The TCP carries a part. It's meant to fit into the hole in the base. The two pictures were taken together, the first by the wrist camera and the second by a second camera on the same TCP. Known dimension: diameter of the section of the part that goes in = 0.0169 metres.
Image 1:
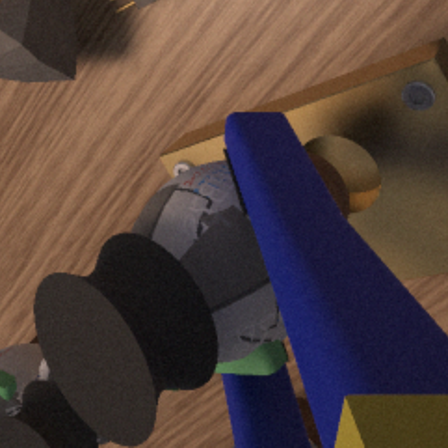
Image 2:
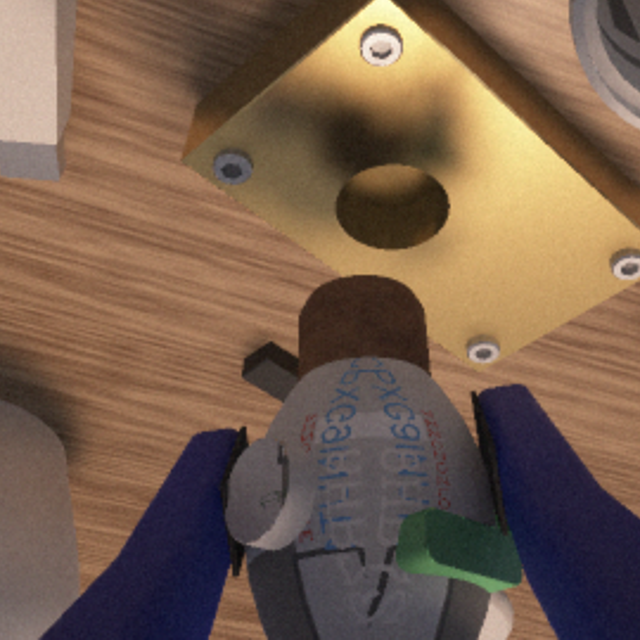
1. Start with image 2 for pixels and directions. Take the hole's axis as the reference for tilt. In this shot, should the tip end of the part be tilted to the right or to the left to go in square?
It should be tilted to the right.

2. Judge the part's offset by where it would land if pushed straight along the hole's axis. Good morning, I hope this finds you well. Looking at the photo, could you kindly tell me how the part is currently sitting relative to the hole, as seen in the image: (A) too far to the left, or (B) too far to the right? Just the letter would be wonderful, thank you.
A

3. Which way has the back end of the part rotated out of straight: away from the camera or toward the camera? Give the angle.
Away from the camera, 12.0°

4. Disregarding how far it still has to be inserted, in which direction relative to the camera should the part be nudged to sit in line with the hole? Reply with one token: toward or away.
toward

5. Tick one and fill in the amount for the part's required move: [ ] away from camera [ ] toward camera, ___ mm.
Toward camera, 1.6 mm

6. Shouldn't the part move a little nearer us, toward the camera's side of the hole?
Yes
